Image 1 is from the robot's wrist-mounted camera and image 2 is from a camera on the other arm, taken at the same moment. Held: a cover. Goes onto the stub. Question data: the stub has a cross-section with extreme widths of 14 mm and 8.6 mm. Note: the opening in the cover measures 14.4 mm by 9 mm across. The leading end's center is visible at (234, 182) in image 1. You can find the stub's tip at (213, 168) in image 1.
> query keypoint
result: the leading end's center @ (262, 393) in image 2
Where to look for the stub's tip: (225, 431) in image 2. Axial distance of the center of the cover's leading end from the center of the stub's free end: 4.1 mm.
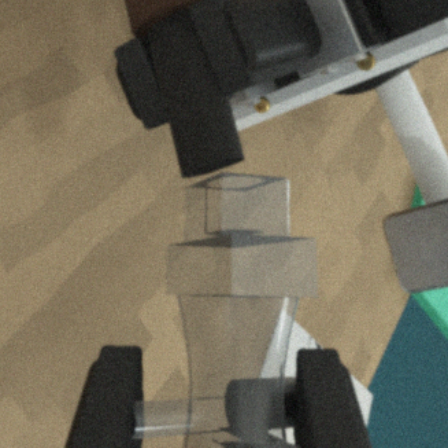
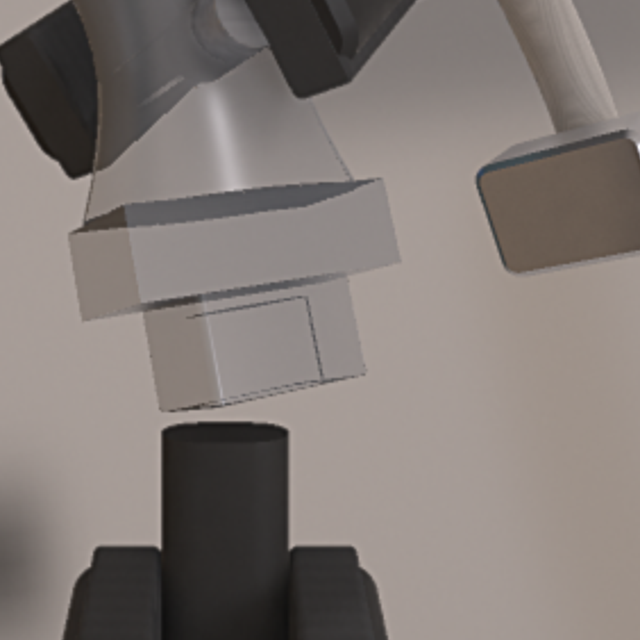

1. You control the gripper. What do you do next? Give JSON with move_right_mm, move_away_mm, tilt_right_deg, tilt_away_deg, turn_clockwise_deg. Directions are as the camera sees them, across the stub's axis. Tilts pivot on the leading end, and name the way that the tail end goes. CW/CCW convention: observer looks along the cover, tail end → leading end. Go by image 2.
{"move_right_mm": -4.1, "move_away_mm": -0.2, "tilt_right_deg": 11, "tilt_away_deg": -10, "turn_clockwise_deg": 30}

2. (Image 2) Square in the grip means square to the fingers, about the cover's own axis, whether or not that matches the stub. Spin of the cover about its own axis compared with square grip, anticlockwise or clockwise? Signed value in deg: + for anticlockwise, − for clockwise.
-23.4
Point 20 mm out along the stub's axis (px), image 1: (238, 269)
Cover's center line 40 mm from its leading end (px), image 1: (233, 408)
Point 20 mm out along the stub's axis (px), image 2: (225, 247)
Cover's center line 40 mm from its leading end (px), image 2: (196, 43)
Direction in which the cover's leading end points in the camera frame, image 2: [0.18, 0.97, -0.15]
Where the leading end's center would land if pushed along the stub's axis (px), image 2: (262, 431)
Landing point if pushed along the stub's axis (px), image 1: (229, 162)

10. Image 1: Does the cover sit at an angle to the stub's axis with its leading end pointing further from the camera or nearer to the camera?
Further

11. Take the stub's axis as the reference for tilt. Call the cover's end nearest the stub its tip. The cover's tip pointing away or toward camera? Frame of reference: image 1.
away
